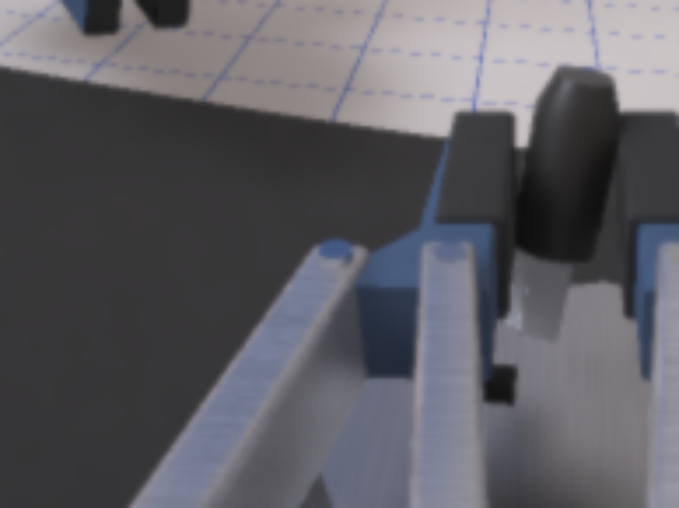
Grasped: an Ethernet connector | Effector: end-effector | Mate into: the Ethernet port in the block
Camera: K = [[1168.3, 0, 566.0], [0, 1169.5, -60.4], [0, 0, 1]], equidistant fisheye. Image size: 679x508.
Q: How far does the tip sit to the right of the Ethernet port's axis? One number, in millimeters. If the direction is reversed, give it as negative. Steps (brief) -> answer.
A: Tip at (537, 324), Ethernet port at (495, 383)
Gap along the axis ≈ 11.1 mm
Pushed straight in, it lands at (532, 378)
Its miss has a component of 36.9 px right
Scale that way ≈ 5.87 px/mm
Offset = 36.9 / 5.87 = 6.3 mm
Final answer: 6.3
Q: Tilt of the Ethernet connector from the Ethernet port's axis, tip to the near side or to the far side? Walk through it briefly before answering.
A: If it were straight, the Ethernet connector would be seen about 58° from end-on
It's seen about 65° from end-on
Its upper end leans 65 - 58 = 7° to the far side, so its tip points to the near side
Final answer: near side
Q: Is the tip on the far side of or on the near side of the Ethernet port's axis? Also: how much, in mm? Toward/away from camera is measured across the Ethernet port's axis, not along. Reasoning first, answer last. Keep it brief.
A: Tip at (537, 324), Ethernet port at (495, 383)
Gap along the axis ≈ 11.1 mm
Pushed straight in, it lands at (532, 378)
Its miss has a component of 8.7 px to the far side
Scale that way ≈ 3.26 px/mm
Offset = 8.7 / 3.26 = 2.7 mm
Final answer: 2.7 mm to the far side
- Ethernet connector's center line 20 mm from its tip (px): (558, 215)
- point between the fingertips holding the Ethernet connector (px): (566, 159)
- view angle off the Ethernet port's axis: 55°
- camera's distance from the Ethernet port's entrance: 20.3 cm
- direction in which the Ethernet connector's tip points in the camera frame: [-0.18, 0.98, 0.11]
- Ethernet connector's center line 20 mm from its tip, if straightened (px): (547, 220)
